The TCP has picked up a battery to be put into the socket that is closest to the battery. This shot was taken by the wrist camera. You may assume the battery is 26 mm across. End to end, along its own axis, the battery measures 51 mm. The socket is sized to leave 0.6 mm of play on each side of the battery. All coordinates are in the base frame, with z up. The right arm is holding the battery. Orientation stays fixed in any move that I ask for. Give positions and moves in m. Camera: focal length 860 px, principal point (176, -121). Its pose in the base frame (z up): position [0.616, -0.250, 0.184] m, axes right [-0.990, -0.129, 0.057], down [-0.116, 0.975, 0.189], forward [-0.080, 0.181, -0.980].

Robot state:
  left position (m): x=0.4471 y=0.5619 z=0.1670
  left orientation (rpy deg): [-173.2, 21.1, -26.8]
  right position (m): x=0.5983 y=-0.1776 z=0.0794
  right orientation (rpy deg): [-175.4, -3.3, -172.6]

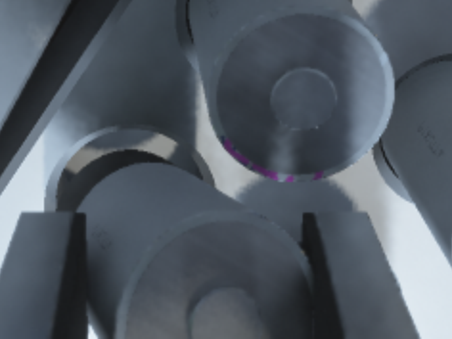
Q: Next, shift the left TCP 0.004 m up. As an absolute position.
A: x=0.4471 y=0.5619 z=0.1710

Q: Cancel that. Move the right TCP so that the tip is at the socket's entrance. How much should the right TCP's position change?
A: x=-0.0007 y=-0.0007 z=-0.0060
